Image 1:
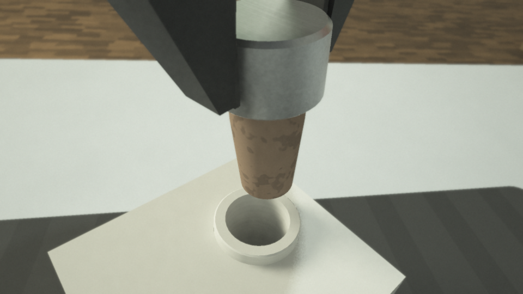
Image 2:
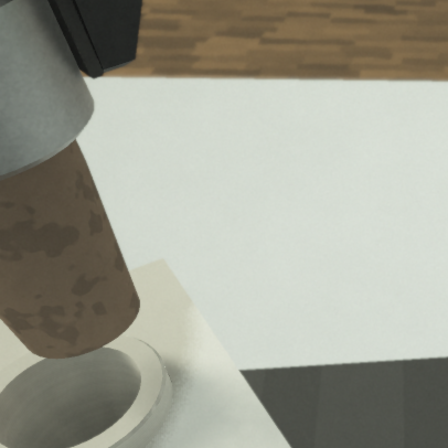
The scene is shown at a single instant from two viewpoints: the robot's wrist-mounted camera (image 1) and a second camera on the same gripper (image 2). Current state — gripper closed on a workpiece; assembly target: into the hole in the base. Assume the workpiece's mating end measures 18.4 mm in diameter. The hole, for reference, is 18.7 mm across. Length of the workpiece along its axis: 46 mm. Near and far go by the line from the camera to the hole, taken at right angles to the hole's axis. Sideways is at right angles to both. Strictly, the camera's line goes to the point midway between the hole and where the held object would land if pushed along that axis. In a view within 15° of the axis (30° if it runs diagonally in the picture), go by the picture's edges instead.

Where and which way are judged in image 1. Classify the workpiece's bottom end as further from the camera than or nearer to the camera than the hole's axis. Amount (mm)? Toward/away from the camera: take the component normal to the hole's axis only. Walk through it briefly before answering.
Image 1: lower end at [266, 179], hole at [257, 217]
Image 2: lower end at [83, 318], hole at [68, 396]
Let g be the gap along the axis, d the offset away from image 1's camera, and s the offset to the right in image 1
s ≈ 1.3 mm
In image 1 it looks 10.9 mm out along the axis: 0.62 g + 0.79 d - 0.01 s = 10.9
In image 2 it looks 6.0 mm across the axis (right is positive): 0.76 d + 0.65 s = 6.0
Solving: g = 9.0 mm, d = 6.8 mm
=> 6.8 mm further

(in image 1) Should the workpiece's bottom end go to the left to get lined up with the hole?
yes

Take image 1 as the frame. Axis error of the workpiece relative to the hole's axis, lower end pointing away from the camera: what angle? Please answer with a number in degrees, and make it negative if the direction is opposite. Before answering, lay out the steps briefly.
Lower end at [266, 179]
30 mm back along its center line: [267, 87]
If it were straight, that would be at [278, 88]
The difference has a component of 0.6 px nearer to the camera
At about 2.24 px/mm, that's 0.6 / 2.24 = 0.3 mm
Its top leans asin(0.3 / 30) = 1° that way, so its lower end points further from the camera
=> 1

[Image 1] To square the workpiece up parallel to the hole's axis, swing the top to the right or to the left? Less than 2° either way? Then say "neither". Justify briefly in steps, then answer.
Lower end at [266, 179]
30 mm back along its center line: [267, 87]
If it were straight, that would be at [278, 88]
The difference has a component of 10.7 px to the left
At about 4.38 px/mm, that's 10.7 / 4.38 = 2.4 mm
Its top leans asin(2.4 / 30) = 5° that way, so its lower end points to the right
=> right
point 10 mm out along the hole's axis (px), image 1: [260, 194]
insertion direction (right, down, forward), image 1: [-0.07, 0.76, 0.65]
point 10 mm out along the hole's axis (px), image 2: [41, 349]
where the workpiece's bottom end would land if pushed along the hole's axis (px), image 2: [104, 360]
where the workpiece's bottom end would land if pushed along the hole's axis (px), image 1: [264, 200]

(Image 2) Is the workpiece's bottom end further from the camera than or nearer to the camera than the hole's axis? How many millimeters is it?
3.6 mm further

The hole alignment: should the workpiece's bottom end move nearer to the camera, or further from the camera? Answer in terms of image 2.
nearer
